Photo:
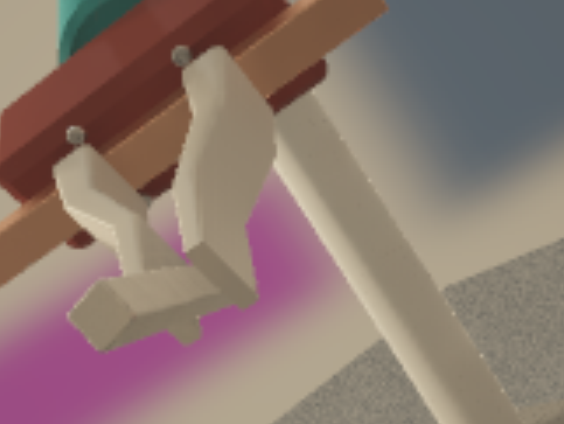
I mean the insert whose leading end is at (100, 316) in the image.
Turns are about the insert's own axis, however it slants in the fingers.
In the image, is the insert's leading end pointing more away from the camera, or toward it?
toward
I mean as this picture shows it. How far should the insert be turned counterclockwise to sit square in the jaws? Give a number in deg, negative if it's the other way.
-13
